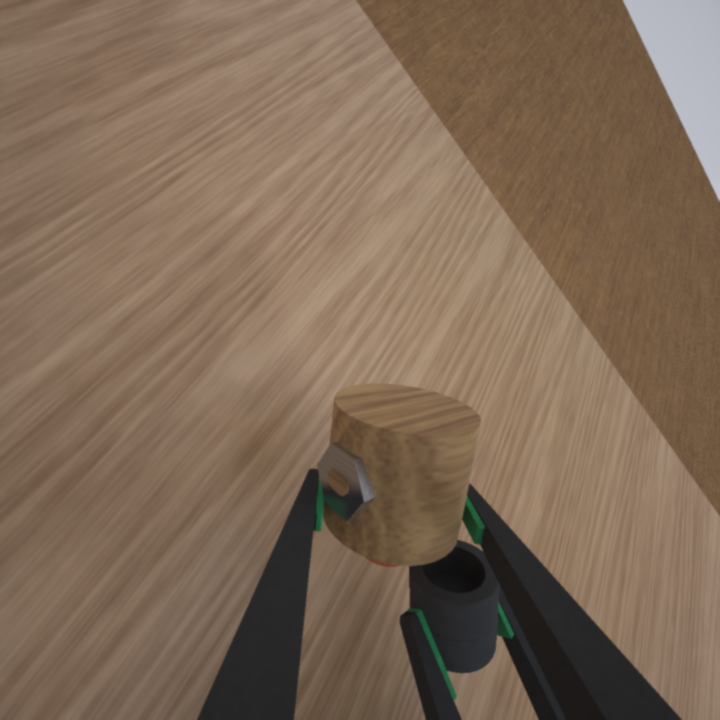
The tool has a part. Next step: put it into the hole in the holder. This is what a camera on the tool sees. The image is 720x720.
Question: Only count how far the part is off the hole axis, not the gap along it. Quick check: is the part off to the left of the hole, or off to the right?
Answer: It's off to the left.
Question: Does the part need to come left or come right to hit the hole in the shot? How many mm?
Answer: Right, 20.9 mm
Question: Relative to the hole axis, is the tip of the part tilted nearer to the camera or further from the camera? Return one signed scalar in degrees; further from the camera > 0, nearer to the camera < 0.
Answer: -1.7
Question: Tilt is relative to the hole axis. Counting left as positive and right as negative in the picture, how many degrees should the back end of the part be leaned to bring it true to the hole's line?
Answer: 8.7°
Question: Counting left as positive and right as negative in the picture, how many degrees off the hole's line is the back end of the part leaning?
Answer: -8.7°
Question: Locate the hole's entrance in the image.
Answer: [452, 567]
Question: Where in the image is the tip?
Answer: [384, 545]
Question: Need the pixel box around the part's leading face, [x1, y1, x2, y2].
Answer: [357, 527, 412, 566]
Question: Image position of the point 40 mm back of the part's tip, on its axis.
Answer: [402, 426]
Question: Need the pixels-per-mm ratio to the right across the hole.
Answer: 3.3
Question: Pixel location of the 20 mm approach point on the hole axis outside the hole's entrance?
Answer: [454, 510]
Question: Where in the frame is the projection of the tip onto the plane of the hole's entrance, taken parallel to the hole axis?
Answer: [385, 565]
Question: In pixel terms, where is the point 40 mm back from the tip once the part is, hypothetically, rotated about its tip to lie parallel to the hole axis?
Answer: [381, 425]
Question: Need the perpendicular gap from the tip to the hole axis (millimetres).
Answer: 21.0 mm
